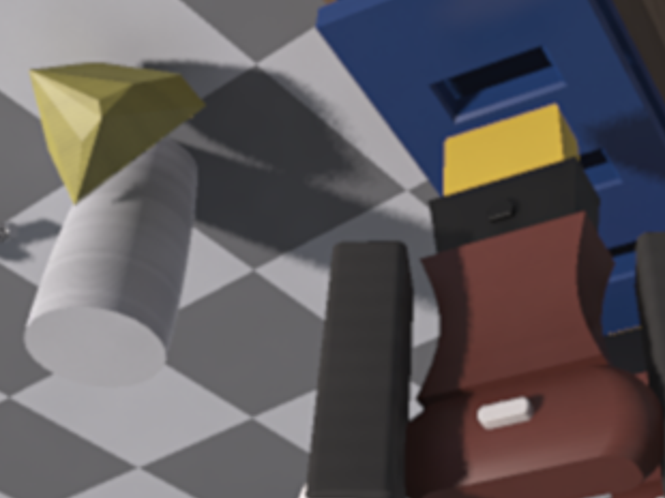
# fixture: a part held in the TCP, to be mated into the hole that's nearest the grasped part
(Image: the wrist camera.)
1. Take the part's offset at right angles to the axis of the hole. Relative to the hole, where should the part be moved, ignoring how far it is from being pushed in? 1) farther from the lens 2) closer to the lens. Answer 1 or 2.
1
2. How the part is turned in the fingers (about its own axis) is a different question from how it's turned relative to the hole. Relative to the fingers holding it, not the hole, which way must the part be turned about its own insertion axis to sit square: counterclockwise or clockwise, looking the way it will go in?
Clockwise
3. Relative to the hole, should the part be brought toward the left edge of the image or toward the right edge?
It should be brought toward the left edge.
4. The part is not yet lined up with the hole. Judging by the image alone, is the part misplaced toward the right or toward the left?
Toward the right
